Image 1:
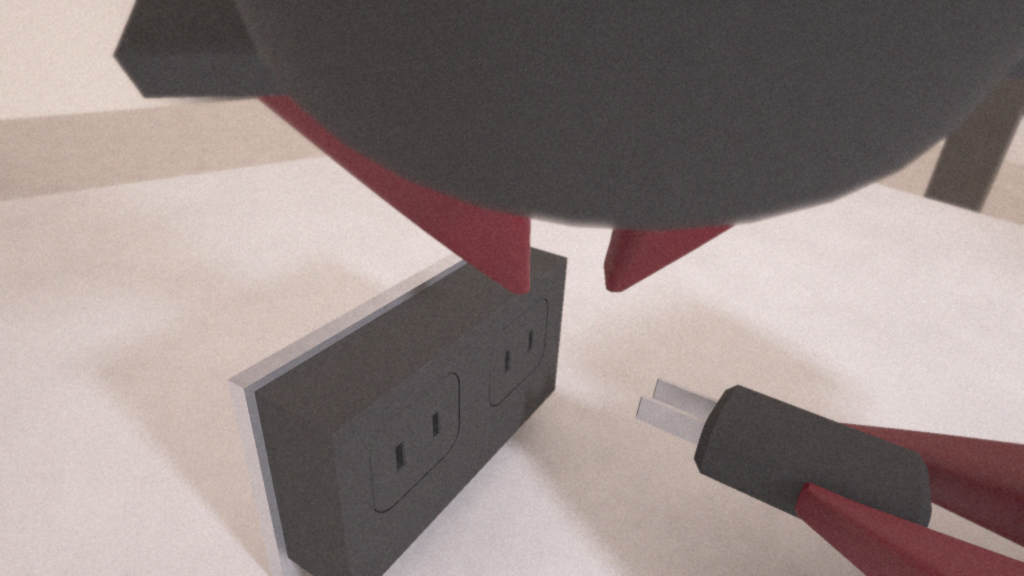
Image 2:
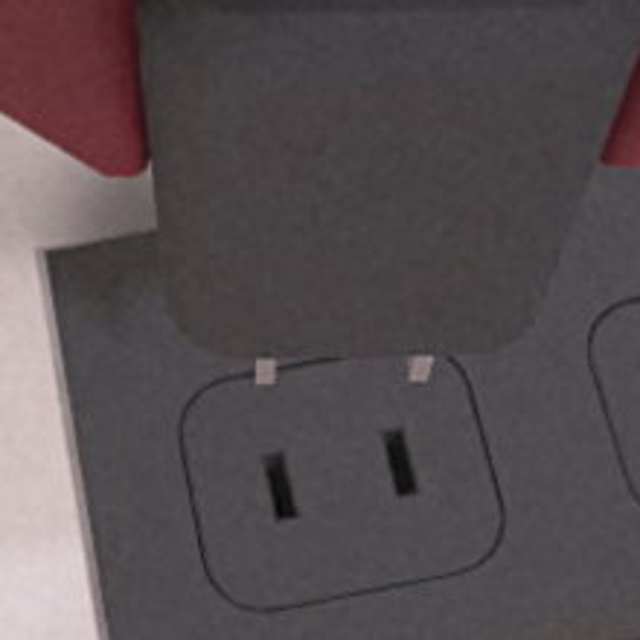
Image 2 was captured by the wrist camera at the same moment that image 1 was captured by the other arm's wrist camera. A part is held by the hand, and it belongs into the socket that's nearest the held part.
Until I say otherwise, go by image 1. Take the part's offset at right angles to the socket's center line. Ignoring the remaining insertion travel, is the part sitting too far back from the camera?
Yes.
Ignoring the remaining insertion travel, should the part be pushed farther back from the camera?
No.
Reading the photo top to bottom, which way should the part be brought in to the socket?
Toward the bottom
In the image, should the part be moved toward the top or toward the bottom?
Bottom
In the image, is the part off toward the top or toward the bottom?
Top
